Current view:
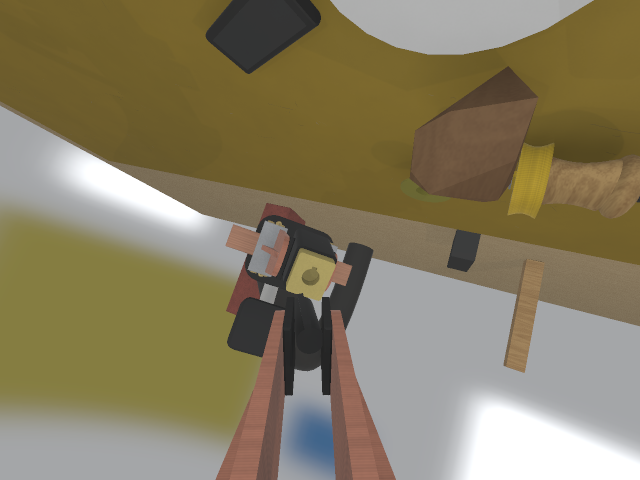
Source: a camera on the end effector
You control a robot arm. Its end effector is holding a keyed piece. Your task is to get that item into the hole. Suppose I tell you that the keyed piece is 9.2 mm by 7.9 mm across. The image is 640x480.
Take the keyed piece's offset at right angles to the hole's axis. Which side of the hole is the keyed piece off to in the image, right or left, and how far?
Left, 4.6 mm
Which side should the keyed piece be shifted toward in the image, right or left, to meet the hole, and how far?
Right, 4.6 mm
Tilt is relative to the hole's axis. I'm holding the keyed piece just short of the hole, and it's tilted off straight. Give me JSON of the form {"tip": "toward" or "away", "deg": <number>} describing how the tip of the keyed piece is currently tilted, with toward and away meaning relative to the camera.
{"tip": "away", "deg": 7}
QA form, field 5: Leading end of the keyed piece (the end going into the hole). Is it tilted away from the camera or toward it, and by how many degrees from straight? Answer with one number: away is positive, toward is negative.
7°
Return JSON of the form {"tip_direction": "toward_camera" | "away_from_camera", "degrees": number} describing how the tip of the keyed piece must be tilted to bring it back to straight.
{"tip_direction": "toward_camera", "degrees": 7}
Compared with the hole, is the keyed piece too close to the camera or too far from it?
Too close
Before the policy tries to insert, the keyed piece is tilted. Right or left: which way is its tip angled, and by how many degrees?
Left, 4 degrees
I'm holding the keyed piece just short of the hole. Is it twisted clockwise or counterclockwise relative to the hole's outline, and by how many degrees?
Counterclockwise, 30 degrees.
